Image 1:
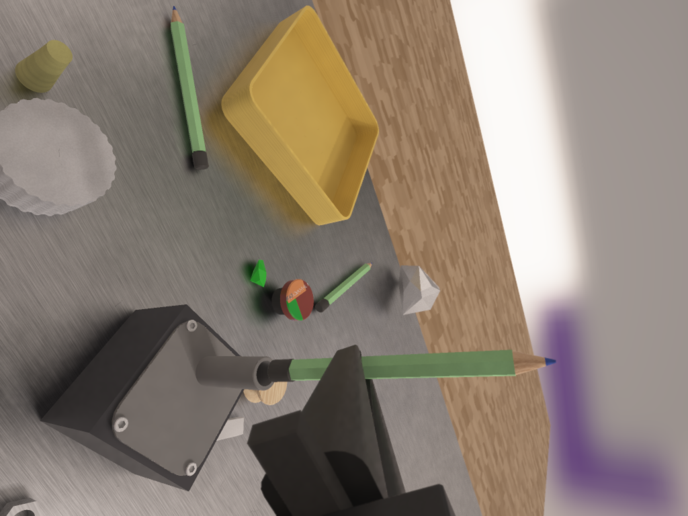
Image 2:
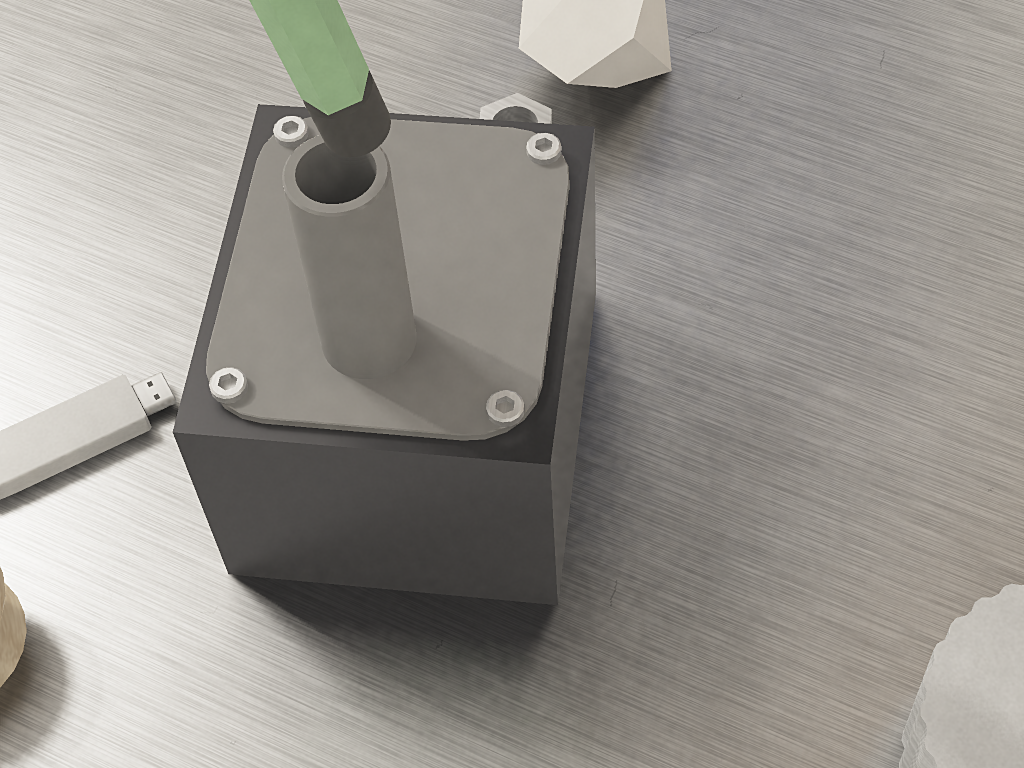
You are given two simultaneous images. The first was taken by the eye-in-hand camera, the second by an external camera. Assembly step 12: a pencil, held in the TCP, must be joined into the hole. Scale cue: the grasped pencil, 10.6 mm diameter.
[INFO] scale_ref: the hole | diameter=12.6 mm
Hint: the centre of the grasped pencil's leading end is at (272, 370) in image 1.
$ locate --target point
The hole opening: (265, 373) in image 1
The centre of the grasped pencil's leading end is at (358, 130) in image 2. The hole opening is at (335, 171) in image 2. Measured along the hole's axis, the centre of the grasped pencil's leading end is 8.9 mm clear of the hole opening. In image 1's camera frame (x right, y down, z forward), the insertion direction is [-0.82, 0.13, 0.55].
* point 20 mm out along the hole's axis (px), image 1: (295, 374)
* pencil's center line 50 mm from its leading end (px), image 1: (368, 367)
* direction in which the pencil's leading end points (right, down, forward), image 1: [-0.92, 0.13, 0.38]
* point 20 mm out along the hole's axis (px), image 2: (318, 84)
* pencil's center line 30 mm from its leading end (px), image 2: (299, 10)
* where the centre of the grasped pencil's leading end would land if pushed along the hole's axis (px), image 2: (364, 168)
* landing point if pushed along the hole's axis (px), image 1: (259, 370)

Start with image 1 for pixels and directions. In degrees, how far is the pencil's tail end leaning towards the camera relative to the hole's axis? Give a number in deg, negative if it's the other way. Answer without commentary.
-11

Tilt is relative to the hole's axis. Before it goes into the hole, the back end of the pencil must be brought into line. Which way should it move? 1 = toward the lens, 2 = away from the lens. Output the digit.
1

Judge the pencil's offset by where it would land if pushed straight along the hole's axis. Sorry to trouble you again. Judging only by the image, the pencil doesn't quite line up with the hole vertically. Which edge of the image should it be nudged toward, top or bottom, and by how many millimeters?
Bottom, 1.3 mm

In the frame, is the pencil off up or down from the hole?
up

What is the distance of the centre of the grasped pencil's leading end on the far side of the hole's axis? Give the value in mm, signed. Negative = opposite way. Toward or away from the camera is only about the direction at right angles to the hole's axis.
-4.3

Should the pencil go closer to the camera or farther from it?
Farther

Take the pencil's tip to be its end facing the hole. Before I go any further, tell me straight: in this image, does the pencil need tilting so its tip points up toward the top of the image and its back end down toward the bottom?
Yes

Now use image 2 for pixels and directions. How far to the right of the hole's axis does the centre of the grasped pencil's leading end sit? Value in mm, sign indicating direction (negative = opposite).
4.5

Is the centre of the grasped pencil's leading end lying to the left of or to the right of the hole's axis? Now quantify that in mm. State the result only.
right, 4.5 mm
